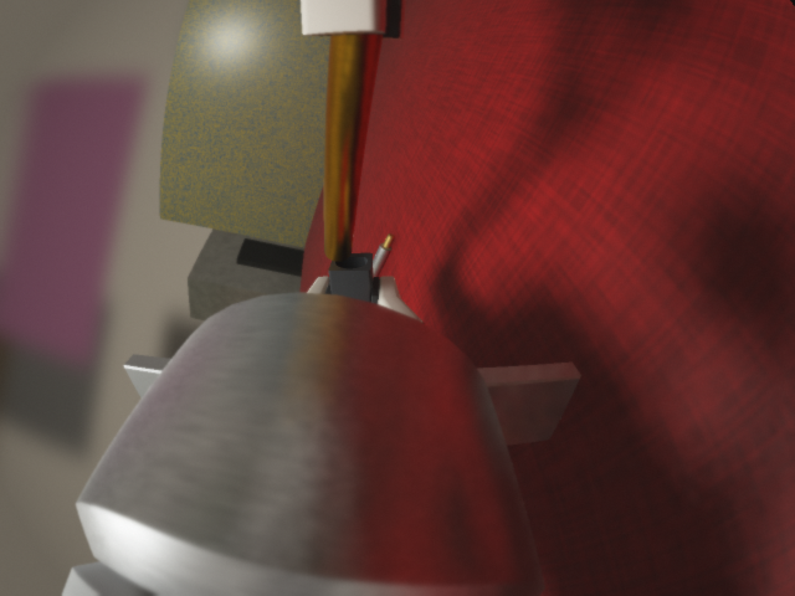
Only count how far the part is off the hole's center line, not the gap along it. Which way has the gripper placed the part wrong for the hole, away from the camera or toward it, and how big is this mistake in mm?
Away from the camera, 5 mm.

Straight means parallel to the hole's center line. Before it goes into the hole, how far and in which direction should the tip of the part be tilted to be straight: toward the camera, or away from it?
32.4° toward the camera

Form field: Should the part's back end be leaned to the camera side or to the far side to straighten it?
The back end should be leaned 32.4° to the far side.

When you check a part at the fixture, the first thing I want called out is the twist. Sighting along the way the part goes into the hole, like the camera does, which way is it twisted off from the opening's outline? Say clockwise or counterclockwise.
clockwise

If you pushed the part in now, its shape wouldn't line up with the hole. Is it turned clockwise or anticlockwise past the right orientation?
It's turned clockwise past it.

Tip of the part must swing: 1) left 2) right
2

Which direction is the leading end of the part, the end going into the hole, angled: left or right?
left

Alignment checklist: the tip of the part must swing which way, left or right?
right

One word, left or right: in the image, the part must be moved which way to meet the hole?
right

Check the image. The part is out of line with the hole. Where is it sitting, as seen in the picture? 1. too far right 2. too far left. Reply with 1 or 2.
2
